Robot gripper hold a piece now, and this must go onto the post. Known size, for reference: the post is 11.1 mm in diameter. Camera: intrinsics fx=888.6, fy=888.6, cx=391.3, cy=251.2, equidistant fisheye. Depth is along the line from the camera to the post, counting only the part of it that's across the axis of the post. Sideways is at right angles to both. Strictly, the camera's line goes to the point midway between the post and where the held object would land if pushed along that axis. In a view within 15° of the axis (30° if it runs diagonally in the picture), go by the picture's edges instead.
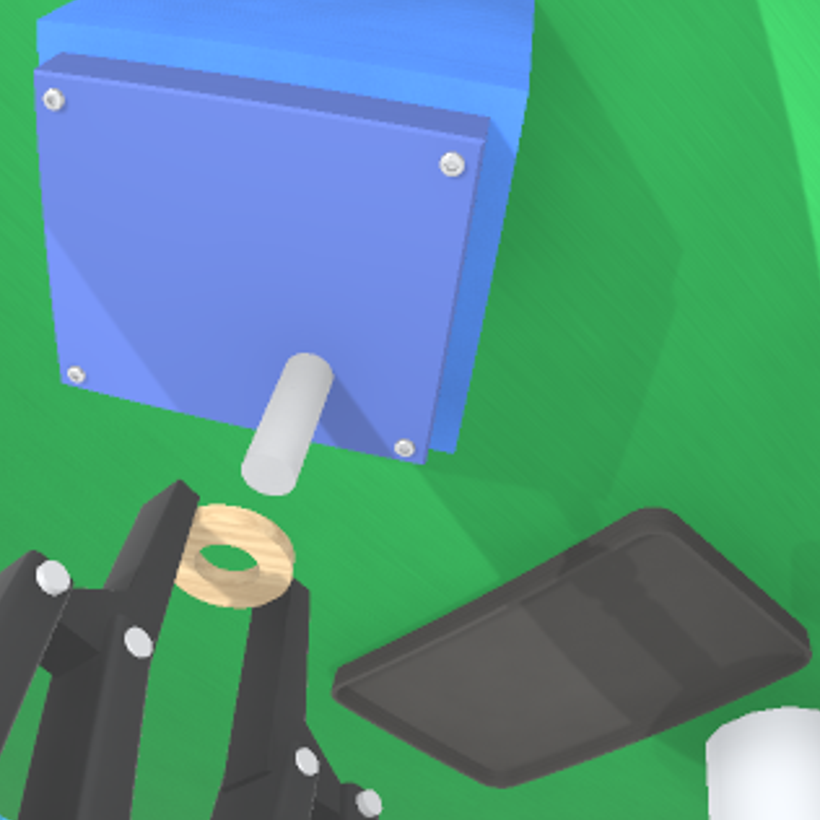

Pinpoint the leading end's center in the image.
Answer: (230, 549)
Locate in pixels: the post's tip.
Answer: (268, 475)
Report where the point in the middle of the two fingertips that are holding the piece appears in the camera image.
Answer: (227, 551)
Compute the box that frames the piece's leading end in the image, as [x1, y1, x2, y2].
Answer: [167, 504, 294, 590]
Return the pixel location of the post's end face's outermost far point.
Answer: (261, 492)
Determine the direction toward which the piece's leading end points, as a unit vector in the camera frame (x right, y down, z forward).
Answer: [0.02, -0.47, 0.88]
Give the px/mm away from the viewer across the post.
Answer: 3.4
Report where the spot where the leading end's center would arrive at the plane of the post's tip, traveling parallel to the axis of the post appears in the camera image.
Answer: (256, 483)
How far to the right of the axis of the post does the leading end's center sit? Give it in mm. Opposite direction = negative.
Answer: -1.4
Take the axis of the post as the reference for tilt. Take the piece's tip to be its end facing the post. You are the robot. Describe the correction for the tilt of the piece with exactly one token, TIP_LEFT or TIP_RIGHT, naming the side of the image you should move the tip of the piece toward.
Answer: TIP_RIGHT
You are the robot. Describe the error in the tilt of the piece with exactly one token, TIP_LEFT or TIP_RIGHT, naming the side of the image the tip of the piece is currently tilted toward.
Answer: TIP_LEFT
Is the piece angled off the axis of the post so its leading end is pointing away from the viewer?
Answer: yes
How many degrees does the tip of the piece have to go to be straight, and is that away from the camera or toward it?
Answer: 4°, toward the camera
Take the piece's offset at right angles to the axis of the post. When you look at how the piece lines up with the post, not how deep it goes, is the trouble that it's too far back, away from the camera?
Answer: Yes
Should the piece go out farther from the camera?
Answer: No
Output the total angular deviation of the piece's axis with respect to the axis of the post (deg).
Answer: 9 deg
